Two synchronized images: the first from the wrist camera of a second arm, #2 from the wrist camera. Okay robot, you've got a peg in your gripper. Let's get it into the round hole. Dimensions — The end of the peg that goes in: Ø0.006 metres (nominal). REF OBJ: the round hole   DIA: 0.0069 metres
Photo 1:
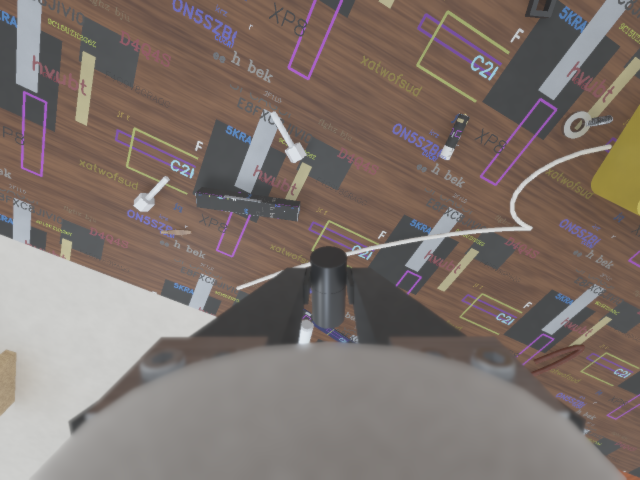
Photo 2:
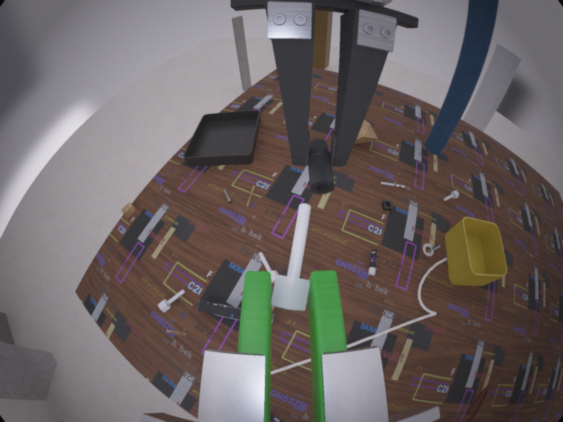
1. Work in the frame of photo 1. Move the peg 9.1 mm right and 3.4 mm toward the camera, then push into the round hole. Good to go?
Not yet. Tilt the peg's tail end 9.9° right and 9.3° toward the camera, pivoting on its tip. Then make that move, and push it straight in.

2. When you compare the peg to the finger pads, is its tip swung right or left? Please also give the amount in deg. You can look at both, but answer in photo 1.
Right, 10.4°

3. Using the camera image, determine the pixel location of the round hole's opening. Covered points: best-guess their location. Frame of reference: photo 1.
(328, 315)

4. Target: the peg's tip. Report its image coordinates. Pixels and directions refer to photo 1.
(306, 324)

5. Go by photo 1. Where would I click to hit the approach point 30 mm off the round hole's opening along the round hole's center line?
(328, 361)

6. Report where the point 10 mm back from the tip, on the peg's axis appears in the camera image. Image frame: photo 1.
(303, 336)

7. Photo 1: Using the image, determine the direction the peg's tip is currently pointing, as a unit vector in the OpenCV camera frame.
[0.19, -0.73, -0.66]

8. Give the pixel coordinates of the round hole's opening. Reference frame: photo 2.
(322, 187)

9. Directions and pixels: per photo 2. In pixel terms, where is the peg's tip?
(305, 204)

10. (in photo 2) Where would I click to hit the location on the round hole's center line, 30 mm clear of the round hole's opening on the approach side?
(327, 243)

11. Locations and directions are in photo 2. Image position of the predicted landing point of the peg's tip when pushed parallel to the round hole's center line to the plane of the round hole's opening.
(304, 190)

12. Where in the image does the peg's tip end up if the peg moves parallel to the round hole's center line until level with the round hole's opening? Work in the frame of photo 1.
(306, 310)

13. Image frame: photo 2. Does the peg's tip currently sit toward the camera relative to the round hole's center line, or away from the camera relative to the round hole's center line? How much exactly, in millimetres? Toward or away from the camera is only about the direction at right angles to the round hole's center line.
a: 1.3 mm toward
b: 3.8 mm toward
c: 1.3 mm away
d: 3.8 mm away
c
